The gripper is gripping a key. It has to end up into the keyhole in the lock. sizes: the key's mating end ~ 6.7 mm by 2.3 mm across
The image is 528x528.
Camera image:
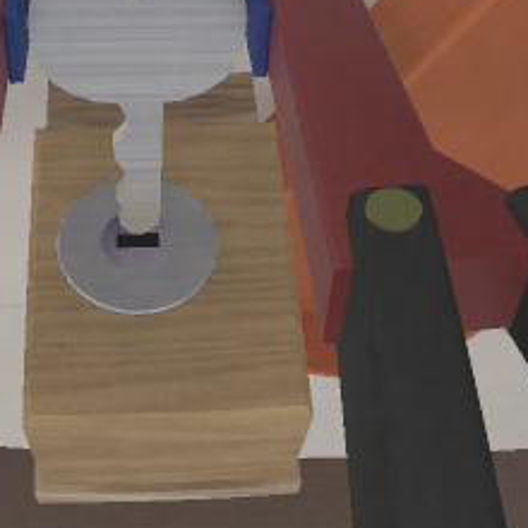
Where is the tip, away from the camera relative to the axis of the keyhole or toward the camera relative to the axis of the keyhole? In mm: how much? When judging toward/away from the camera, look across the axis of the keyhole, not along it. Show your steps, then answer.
Tip at (137, 227), keyhole at (137, 240)
Gap along the axis ≈ 17.4 mm
Pushed straight in, it lands at (139, 281)
Its miss has a component of 40.6 px toward the camera
Scale that way ≈ 5.03 px/mm
Offset = 40.6 / 5.03 = 8.1 mm
Final answer: toward, 8.1 mm
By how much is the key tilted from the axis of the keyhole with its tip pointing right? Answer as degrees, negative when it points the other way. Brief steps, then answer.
Tip at (137, 227)
30 mm back along its center line: (137, 100)
If it were straight, that would be at (132, 106)
The difference has a component of 4.4 px right
At about 7.66 px/mm, that's 4.4 / 7.66 = 0.6 mm
Its rear end leans asin(0.6 / 30) = 1° that way, so its tip points left
Final answer: -1
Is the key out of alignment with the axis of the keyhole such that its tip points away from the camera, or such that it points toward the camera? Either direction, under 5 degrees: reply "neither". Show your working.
If it were straight, the key would be seen about 32° from end-on
It's seen about 34° from end-on
Its rear end leans 34 - 32 = 2° away from the camera, so its tip points toward the camera
Final answer: neither
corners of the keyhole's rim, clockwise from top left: (116, 234), (158, 232), (159, 247), (116, 248)
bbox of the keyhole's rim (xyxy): [116, 232, 159, 248]
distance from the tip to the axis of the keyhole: 8.1 mm
